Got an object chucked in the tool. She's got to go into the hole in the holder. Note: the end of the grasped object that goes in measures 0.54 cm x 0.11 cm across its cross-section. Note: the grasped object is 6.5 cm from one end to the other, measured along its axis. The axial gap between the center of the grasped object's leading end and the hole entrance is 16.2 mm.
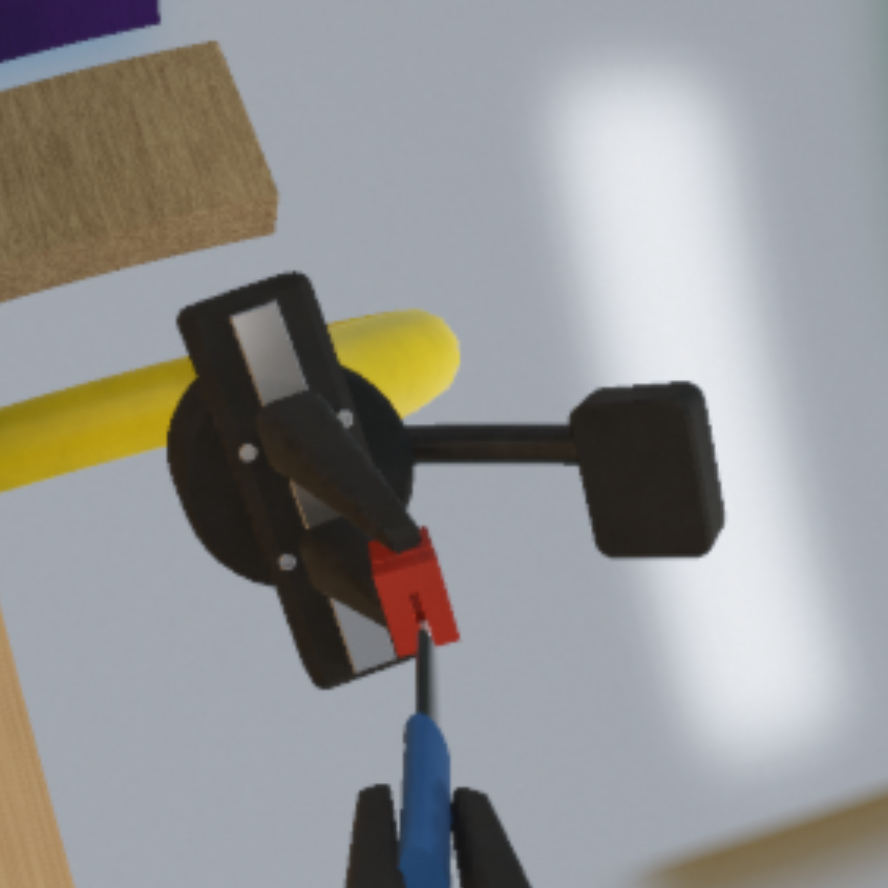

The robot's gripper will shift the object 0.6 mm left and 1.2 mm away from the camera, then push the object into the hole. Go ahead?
No. Tilt the object's rear end 6 degrees right and 4 degrees toward the camera, pivoting on its tip. Then make that move, and guide it straight in.

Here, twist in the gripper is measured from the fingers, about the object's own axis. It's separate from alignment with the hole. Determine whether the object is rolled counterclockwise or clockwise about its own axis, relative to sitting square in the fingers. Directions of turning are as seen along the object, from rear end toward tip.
counterclockwise

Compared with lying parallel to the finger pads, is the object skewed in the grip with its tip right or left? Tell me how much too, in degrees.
9 degrees right

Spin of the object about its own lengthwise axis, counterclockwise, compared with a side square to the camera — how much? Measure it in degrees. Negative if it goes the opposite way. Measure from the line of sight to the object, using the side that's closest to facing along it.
14

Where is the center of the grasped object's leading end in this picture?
(427, 634)

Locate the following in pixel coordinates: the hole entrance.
(417, 609)

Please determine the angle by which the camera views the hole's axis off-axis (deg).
20

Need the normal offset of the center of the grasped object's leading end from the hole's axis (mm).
1.3
